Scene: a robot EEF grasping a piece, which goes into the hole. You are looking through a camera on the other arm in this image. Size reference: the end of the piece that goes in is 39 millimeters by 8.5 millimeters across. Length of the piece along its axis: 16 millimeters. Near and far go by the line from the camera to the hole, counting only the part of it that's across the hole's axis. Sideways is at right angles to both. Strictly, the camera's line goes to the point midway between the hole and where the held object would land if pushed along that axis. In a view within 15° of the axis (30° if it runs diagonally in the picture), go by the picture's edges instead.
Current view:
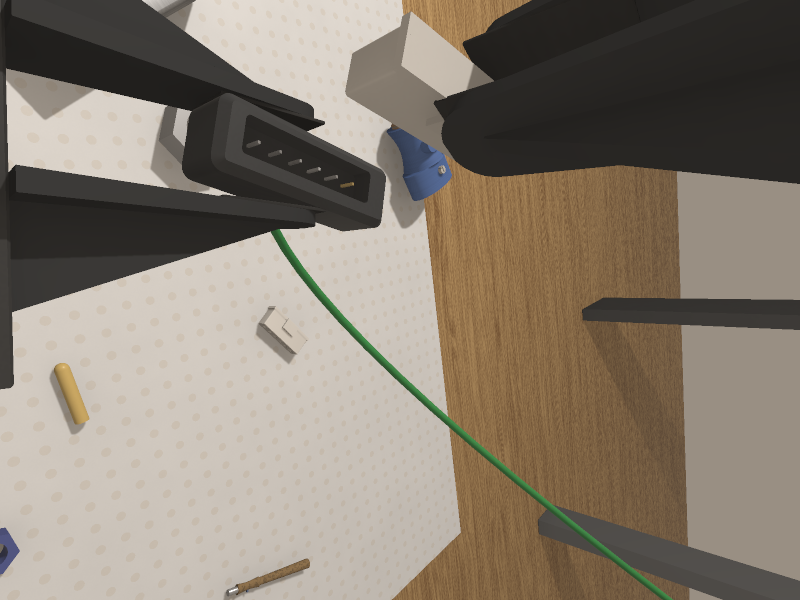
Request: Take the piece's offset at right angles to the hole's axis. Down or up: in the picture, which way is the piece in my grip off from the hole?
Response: up
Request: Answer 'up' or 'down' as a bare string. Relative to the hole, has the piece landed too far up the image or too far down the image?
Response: up
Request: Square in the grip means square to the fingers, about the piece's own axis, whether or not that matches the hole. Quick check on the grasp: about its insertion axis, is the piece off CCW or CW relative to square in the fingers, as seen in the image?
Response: CCW
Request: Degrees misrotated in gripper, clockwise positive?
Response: -21°
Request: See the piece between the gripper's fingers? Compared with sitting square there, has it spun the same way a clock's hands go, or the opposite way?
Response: It has spun the opposite way to a clock's hands, by 21°.
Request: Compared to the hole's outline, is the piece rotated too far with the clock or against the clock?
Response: with
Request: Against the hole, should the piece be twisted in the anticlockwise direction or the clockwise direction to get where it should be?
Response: anticlockwise
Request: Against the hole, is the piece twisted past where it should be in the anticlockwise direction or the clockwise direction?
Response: clockwise
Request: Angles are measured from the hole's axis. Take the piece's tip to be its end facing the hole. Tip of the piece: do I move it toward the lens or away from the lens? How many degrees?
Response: Toward the lens, 6°
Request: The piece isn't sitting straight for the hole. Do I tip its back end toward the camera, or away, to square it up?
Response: Away
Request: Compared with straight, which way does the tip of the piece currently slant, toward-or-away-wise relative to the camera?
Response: Away from the camera
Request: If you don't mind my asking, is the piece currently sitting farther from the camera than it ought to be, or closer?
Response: farther
